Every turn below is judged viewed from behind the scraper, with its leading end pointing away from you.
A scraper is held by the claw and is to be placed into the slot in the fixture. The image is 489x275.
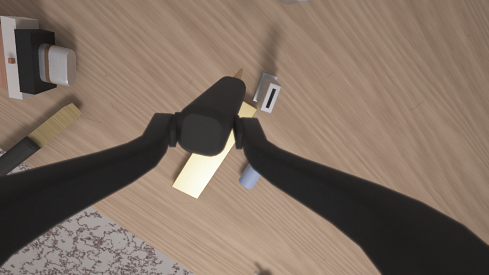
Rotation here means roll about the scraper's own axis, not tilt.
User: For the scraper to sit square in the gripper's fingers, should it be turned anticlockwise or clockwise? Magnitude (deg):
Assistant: 8° anticlockwise
